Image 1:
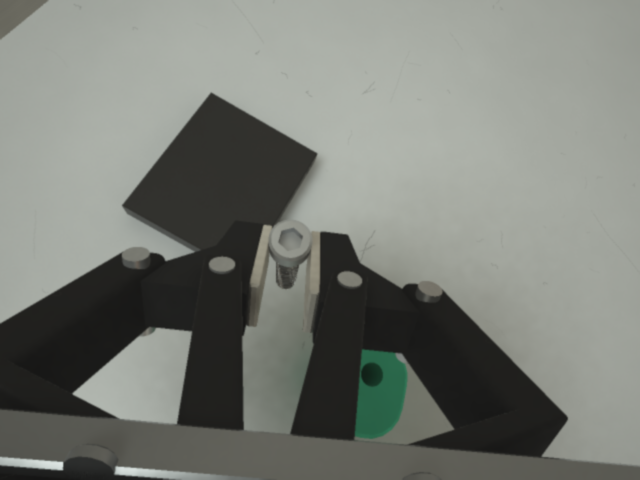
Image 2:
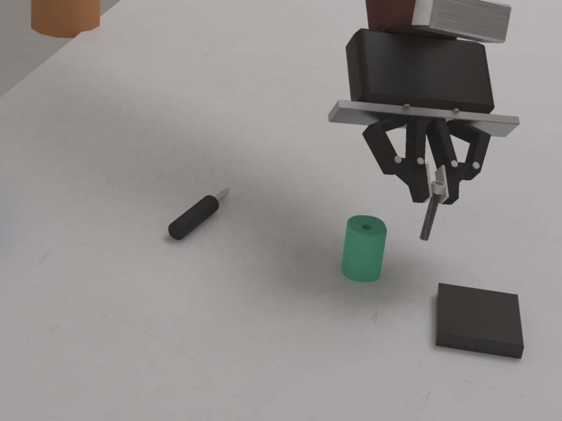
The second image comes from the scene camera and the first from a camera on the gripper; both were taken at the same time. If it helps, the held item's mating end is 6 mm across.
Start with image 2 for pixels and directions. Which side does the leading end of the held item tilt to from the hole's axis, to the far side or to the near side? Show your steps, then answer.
Leading end at [423, 238]
30 mm back along its center line: [435, 196]
If it were straight, that would be at [431, 196]
The difference has a component of 0.8 px to the far side
At about 0.69 px/mm, that's 0.8 / 0.69 = 1.2 mm
Its back end leans asin(1.2 / 30) = 2° that way, so its leading end points to the near side
So: near side
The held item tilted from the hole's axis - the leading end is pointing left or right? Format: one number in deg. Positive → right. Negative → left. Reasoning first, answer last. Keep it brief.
Leading end at [423, 238]
30 mm back along its center line: [435, 196]
If it were straight, that would be at [431, 196]
The difference has a component of 4.4 px right
At about 1.64 px/mm, that's 4.4 / 1.64 = 2.7 mm
Its back end leans asin(2.7 / 30) = 5° that way, so its leading end points left
So: -5
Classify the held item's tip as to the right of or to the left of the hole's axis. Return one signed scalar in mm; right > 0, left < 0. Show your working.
Leading end at [423, 238], hole at [366, 227]
Gap along the axis ≈ 3.6 mm
Pushed straight in, it lands at [422, 243]
Its miss has a component of 57.9 px right
Scale that way ≈ 1.58 px/mm
Offset = 57.9 / 1.58 = 36.6 mm
So: 36.6
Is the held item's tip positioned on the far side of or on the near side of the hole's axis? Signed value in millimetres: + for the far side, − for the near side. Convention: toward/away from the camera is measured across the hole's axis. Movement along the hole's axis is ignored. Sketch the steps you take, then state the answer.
Image 2: leading end at [423, 238], hole at [366, 227]
Image 1: leading end at [285, 280], hole at [372, 374]
Let g be the gap along the axis, d the offset away from image 2's camera, and s the offset to the right in image 2
s ≈ 36.7 mm
In image 2 it looks -2.1 mm out along the axis: 0.89 g + 0.46 d - 0.01 s = -2.1
In image 1 it looks -26.5 mm across the axis (down is positive): 0.88 d - 0.47 s = -26.5
Solving: g = 3.5 mm, d = -10.5 mm
So: -10.5
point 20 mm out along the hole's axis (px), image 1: [397, 374]
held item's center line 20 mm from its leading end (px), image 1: [287, 262]
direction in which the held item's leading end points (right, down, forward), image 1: [-0.11, 0.31, 0.94]
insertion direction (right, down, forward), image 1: [-0.20, 0.30, 0.93]
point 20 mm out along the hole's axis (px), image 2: [370, 199]
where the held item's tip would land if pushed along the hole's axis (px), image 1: [284, 282]
